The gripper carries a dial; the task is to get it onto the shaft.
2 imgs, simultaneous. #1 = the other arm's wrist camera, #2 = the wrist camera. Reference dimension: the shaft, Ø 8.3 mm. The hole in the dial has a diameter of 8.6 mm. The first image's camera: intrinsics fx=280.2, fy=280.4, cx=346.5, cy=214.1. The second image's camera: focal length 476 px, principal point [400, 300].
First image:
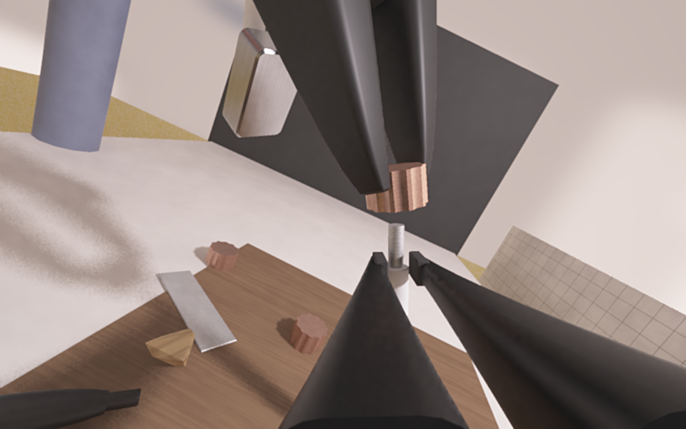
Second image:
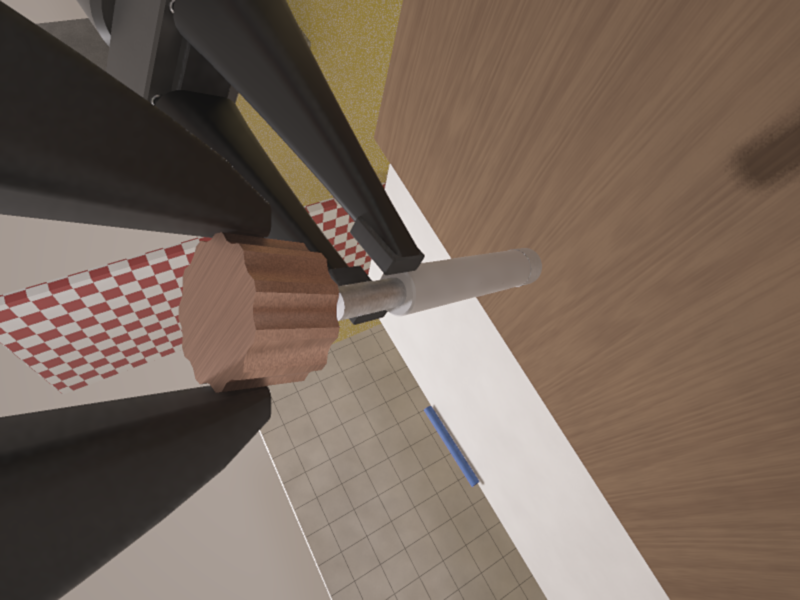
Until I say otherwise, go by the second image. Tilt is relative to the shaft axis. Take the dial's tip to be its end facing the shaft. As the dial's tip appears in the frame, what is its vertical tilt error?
Tip tilted down

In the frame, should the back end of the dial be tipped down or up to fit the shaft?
down

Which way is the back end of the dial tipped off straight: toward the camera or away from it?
The back end is tipped toward the camera.

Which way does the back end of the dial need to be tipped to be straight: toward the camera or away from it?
The back end needs to be tipped away from the camera.

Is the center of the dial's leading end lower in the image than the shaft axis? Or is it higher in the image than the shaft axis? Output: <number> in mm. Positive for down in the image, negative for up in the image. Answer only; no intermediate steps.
-0.1
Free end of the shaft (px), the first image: [396, 224]
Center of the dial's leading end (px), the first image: [396, 204]
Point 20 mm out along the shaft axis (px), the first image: [396, 187]
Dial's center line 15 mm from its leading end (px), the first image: [394, 175]
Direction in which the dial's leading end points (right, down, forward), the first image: [0.13, 0.95, 0.27]
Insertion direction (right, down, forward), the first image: [0.01, 0.99, 0.16]
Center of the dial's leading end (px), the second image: [294, 311]
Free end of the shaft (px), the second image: [332, 304]
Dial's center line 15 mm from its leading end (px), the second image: [233, 312]
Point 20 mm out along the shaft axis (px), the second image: [260, 319]
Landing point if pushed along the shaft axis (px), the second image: [332, 304]
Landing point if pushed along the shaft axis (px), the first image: [396, 225]

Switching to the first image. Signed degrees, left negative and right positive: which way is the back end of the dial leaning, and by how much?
-5.6°
